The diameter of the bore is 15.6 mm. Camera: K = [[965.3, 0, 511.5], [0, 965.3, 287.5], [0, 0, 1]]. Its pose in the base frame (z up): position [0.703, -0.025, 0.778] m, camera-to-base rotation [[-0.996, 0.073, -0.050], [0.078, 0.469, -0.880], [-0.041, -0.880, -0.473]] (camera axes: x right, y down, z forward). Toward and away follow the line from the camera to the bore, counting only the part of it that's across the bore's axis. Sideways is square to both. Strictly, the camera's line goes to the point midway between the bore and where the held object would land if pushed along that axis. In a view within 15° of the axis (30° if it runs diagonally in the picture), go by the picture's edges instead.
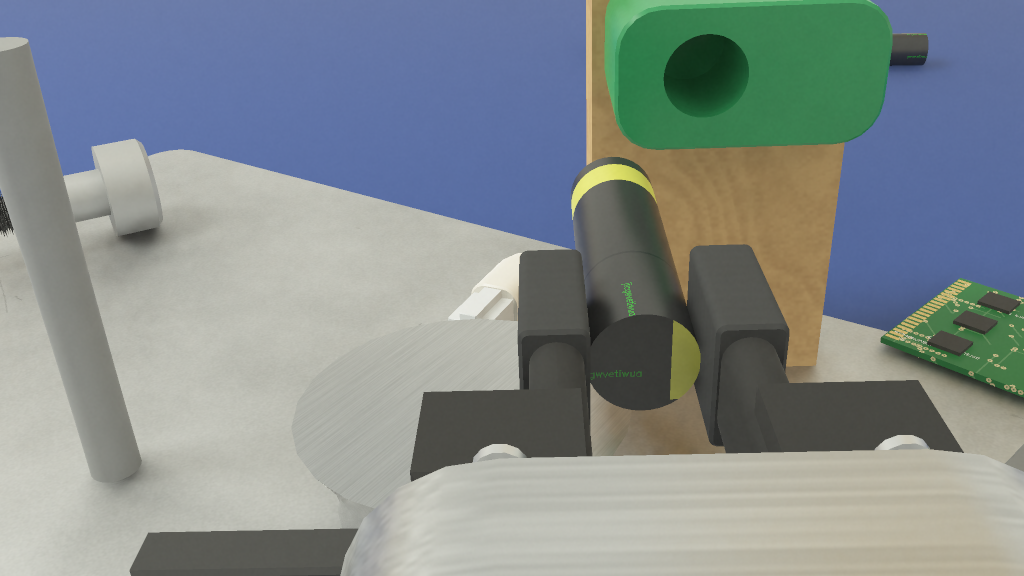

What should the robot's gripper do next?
Move the held cylinder 23.2 mm to the right and 11.7 mm toward the viewer. Then push it straight in.
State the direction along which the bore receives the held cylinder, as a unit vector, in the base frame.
[-0.10, -1.00, 0.00]
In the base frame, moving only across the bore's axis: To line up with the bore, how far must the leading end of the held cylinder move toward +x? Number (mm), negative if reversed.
-17.8
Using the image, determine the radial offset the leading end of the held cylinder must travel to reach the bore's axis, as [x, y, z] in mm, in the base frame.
[-17.8, 1.7, 18.8]
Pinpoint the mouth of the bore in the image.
(706, 76)
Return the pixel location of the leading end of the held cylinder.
(611, 195)
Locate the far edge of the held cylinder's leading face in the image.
(624, 229)
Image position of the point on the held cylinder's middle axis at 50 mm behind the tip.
(638, 335)
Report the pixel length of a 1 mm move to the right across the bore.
5.6
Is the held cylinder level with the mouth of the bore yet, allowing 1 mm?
no
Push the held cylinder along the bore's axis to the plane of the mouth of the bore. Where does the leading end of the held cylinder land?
(607, 175)
